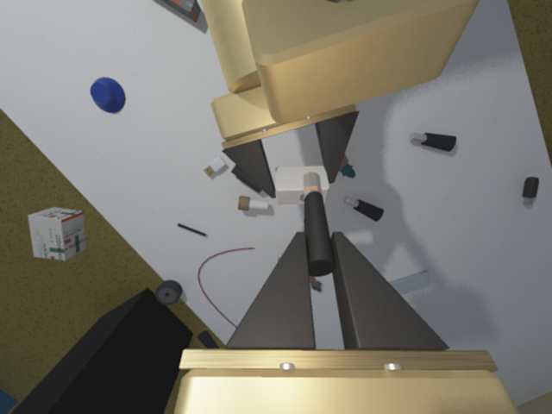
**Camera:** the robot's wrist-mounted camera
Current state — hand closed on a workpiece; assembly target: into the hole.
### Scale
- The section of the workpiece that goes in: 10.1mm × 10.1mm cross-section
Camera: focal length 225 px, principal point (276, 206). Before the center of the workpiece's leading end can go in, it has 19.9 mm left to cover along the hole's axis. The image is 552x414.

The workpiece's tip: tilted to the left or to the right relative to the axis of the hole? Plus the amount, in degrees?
Right, 2 deg

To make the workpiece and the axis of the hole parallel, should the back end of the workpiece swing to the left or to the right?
Right

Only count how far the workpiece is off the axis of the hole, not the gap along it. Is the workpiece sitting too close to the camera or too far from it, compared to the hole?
Too close

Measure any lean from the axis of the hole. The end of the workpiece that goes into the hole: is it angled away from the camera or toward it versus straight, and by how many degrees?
Toward the camera, 4°

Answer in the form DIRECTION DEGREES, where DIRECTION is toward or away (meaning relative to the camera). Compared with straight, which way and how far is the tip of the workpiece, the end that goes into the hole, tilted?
toward 4

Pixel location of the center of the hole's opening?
(307, 197)

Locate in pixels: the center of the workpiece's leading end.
(311, 177)

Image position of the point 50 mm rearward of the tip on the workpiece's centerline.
(317, 249)

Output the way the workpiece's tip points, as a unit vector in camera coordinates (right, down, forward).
[0.03, -0.80, 0.60]

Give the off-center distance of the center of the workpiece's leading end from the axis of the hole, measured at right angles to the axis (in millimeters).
40.5 mm
